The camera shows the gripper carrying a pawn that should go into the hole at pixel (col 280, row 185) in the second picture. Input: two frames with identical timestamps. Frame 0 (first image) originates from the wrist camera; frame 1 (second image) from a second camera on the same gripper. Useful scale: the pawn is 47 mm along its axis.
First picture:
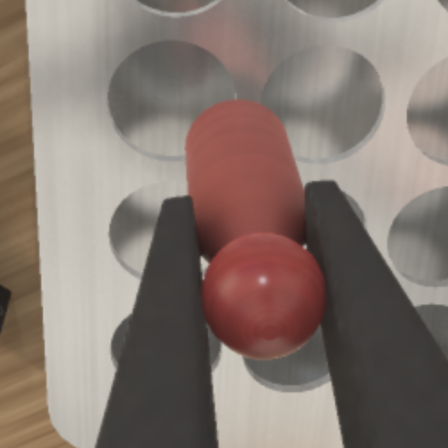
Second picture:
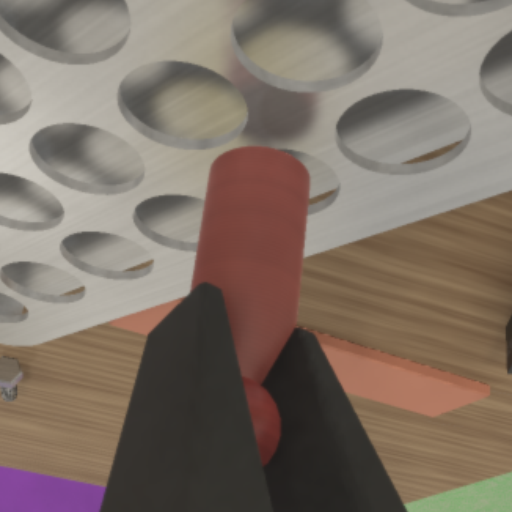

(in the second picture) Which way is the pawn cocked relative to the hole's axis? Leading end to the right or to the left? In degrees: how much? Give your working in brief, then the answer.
Leading end at [260, 175]
20 mm back along its center line: [245, 291]
If it were straight, that would be at [245, 291]
The difference has a component of 0.0 px to the right
At about 7.02 px/mm, that's 0.0 / 7.02 = 0.0 mm
Its rear end leans asin(0.0 / 20) = 0° that way
Answer: 0°
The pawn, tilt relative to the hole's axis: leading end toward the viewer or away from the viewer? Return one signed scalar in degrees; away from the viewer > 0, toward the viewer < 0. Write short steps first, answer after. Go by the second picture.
If it were straight, the pawn would be seen about 55° from end-on
It's seen about 55° from end-on
Its rear end leans 55 - 55 = 0°
Answer: 0
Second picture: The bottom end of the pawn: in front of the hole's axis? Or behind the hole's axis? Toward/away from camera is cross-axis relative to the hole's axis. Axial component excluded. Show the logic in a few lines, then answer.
The second picture: leading end at [260, 175], hole at [280, 185]
The first picture: leading end at [236, 146], hole at [172, 102]
Let g be the gap along the axis, d the offset away from the second picture's camera, and s the offset to the right in the second picture
s ≈ -3.5 mm
In the second picture it looks -1.1 mm out along the axis: 0.82 g + 0.57 d + 0.01 s = -1.1
In the first picture it looks 6.7 mm out along the axis: 0.37 g - 0.68 d + 0.64 s = 6.7
Solving: g = 5.7 mm, d = -10.1 mm
Answer: In front
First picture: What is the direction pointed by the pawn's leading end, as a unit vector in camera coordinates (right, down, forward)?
[-0.07, -0.47, 0.88]
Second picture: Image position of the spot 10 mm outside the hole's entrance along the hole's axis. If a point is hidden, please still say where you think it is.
[274, 236]
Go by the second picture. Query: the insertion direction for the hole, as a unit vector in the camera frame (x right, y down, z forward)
[0.13, -0.90, 0.42]
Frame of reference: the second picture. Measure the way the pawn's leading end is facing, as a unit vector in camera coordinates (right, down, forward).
[0.13, -0.90, 0.42]
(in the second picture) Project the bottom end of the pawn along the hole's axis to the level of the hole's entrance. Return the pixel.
[263, 145]
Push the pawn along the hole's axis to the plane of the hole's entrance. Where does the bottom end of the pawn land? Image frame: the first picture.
[233, 131]
